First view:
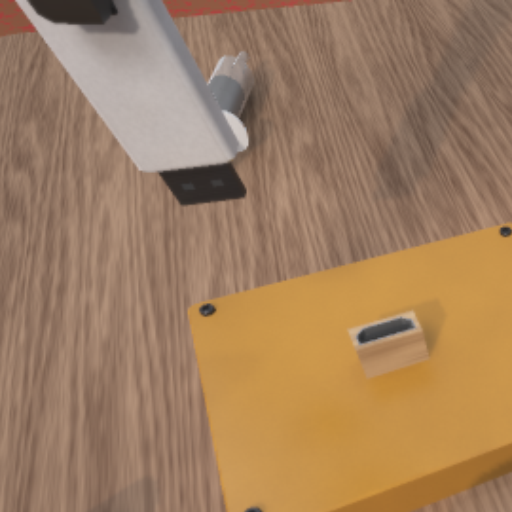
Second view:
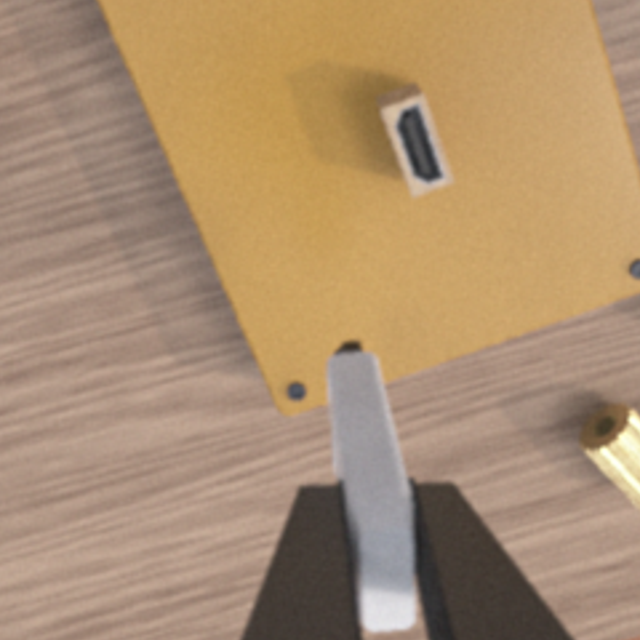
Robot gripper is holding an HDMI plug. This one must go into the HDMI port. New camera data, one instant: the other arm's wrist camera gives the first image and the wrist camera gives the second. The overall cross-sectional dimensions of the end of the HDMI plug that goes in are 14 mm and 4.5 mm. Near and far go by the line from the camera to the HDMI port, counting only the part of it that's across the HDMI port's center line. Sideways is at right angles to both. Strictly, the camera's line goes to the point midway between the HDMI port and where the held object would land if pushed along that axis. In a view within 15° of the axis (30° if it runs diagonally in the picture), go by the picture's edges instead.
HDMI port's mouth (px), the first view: (385, 329)
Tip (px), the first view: (215, 196)
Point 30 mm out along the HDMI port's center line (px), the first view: (352, 227)
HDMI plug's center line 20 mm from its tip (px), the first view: (156, 102)
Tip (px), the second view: (348, 377)
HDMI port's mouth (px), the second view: (418, 146)
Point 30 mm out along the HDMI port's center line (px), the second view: (442, 193)
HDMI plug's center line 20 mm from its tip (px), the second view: (361, 445)
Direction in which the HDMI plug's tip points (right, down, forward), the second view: [-0.05, -0.42, 0.91]
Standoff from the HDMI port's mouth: 28.9 mm
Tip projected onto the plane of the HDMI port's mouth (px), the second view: (338, 310)
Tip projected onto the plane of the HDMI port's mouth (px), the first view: (268, 296)
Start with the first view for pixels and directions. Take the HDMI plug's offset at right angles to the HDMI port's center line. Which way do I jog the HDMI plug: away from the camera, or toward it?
toward
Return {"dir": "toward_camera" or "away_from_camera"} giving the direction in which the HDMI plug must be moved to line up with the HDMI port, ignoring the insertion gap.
{"dir": "toward_camera"}
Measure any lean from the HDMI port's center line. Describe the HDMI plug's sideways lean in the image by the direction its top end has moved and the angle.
Left, 5°
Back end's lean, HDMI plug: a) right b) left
b
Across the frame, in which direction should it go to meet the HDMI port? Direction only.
right
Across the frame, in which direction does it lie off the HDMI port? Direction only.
left
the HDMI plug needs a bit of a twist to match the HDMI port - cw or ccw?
ccw
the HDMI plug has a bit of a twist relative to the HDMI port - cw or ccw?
cw
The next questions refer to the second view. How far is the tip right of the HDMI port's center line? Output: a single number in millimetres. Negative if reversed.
-22.8
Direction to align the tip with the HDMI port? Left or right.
Right
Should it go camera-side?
Yes.
